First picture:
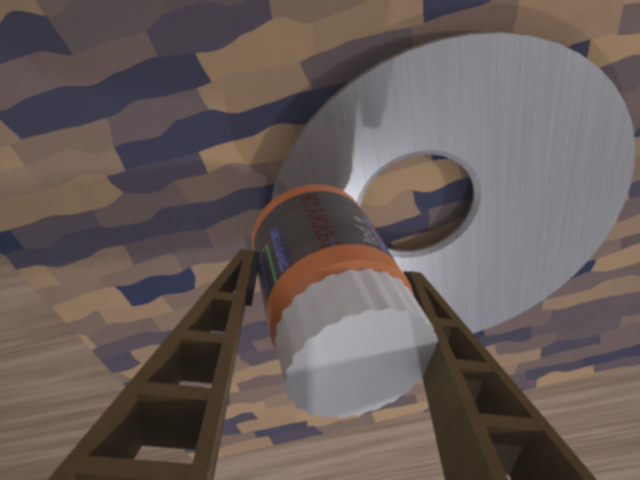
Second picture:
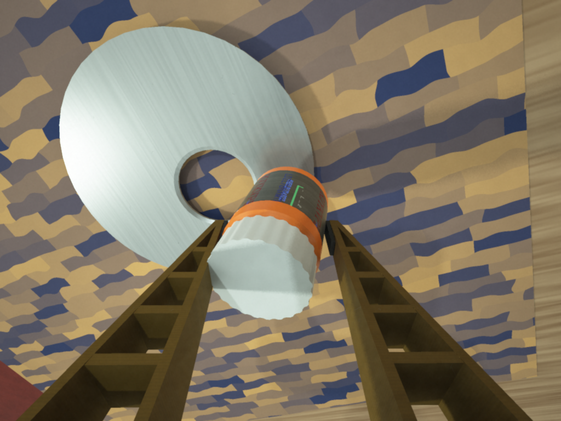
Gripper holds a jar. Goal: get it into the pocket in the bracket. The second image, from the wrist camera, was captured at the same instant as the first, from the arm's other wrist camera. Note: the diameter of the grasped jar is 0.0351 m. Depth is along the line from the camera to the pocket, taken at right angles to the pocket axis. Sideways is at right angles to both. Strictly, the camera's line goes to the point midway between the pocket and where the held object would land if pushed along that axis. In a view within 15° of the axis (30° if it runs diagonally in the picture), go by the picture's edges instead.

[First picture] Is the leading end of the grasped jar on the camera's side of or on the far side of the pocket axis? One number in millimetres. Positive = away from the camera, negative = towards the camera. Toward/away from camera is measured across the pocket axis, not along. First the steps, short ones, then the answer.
The first picture: leading end at (308,232), pocket at (417,208)
The second picture: leading end at (290,200), pocket at (215,188)
Let g be the gap along the axis, d the offset away from the first picture's camera, and s the offset to the right in the first picture
s ≈ -36.2 mm
In the first picture it looks -8.3 mm out along the axis: 0.61 g + 0.77 d + 0.15 s = -8.3
In the second picture it looks -14.7 mm out along the axis: 0.49 g - 0.37 d + 0.79 s = -14.7
Solving: g = 16.0 mm, d = -16.4 mm
Final answer: -16.4
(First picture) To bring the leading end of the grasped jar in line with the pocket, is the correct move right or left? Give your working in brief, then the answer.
Leading end at (308,232), pocket at (417,208)
Gap along the axis ≈ 16.3 mm
Pushed straight in, it lands at (305,204)
Its miss has a component of 105.9 px left
Scale that way ≈ 2.92 px/mm
Offset = 105.9 / 2.92 = 36.3 mm
Final answer: right
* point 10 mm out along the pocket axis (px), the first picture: (426,225)
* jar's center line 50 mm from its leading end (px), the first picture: (361,362)
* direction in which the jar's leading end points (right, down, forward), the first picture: [-0.24, -0.54, 0.81]
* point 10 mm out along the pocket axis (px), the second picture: (210,196)
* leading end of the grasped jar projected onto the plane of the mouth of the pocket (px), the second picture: (291,186)
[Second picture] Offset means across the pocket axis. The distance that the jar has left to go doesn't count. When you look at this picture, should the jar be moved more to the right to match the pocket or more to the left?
left
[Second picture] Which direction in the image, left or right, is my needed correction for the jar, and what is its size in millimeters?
Left, 35.7 mm
